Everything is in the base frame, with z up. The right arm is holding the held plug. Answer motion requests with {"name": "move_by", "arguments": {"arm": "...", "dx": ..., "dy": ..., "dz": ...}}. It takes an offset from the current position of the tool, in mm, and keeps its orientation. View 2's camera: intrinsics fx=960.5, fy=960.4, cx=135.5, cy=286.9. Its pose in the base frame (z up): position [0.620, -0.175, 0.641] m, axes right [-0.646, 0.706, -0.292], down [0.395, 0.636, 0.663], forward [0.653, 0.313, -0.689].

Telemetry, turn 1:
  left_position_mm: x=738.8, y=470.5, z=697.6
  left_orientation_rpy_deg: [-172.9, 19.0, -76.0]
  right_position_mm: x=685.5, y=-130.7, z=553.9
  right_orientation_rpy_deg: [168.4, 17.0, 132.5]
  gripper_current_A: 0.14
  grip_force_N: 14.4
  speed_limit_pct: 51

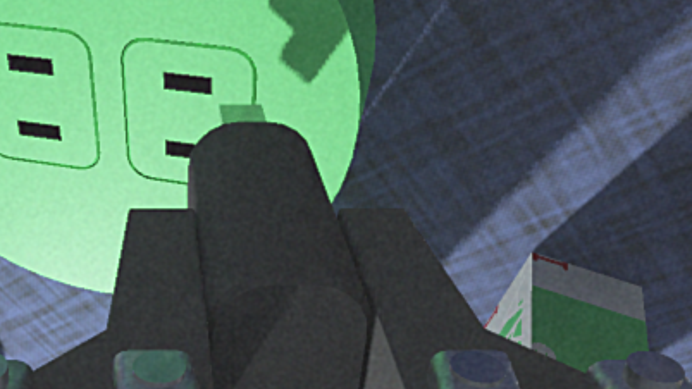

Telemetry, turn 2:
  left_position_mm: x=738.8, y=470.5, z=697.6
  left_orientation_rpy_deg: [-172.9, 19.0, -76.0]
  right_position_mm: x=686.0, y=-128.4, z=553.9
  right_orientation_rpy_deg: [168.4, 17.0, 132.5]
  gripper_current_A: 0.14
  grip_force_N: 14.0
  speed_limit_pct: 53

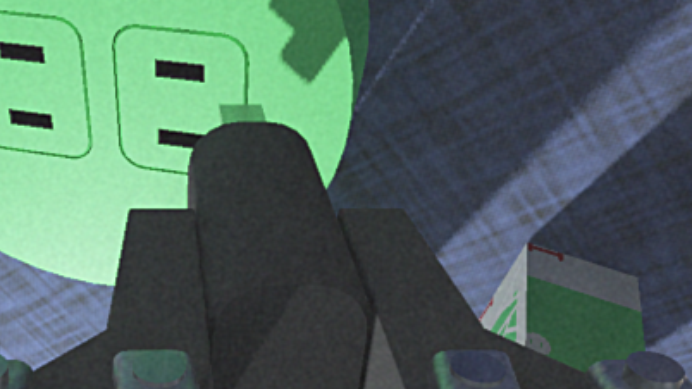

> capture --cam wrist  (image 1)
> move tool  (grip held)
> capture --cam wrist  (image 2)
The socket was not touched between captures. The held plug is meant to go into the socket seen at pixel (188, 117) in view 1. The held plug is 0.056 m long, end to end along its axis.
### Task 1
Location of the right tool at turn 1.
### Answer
x=685.5, y=-130.7, z=553.9

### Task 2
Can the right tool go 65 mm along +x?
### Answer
{"name": "move_by", "arguments": {"arm": "right", "dx": 65.0, "dy": 0.0, "dz": 0.0}}
